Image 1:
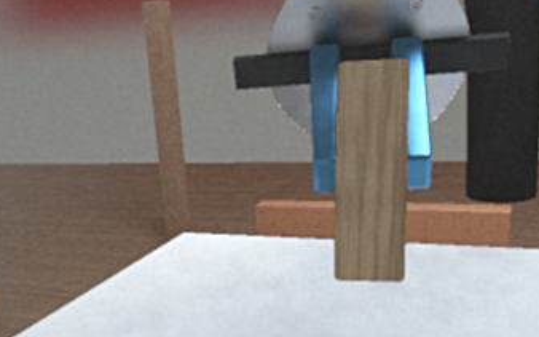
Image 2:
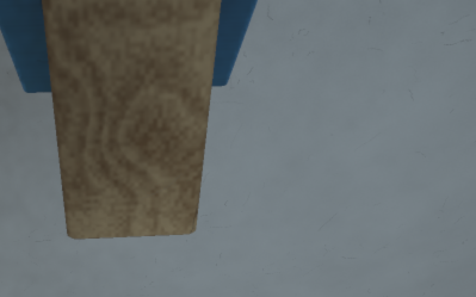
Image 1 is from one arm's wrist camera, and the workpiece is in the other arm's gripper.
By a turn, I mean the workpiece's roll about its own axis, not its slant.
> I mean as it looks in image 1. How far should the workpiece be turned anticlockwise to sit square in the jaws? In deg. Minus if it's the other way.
2.2
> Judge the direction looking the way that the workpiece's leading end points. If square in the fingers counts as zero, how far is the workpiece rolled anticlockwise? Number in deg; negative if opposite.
2.2
